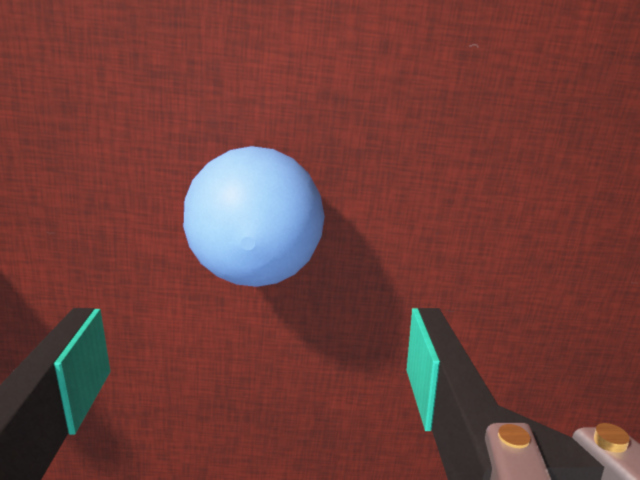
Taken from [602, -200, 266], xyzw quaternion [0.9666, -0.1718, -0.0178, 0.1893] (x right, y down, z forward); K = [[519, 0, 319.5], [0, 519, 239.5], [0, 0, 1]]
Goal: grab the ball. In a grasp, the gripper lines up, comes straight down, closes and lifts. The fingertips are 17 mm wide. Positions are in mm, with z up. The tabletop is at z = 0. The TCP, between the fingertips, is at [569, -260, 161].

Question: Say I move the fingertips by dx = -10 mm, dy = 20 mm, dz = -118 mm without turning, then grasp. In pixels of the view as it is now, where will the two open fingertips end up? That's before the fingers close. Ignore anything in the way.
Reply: [159, 159] and [324, 161]

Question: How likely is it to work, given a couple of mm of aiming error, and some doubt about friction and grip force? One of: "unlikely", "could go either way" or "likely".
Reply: unlikely

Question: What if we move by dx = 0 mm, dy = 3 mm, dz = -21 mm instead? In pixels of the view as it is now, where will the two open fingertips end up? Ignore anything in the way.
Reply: [127, 288] and [391, 288]

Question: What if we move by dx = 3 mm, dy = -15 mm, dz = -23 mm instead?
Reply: [169, 333] and [417, 333]

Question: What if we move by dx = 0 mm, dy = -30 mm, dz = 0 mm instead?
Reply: [163, 434] and [441, 431]

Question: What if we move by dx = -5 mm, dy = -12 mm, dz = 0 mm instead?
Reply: [112, 386] and [403, 385]

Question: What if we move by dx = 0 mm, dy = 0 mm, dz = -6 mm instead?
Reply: [115, 326] and [404, 325]

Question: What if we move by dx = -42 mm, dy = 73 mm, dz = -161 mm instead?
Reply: [70, 59] and [219, 61]

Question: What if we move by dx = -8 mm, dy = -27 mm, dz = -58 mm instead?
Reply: [179, 318] and [377, 318]

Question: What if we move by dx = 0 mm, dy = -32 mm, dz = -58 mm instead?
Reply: [206, 322] and [403, 322]
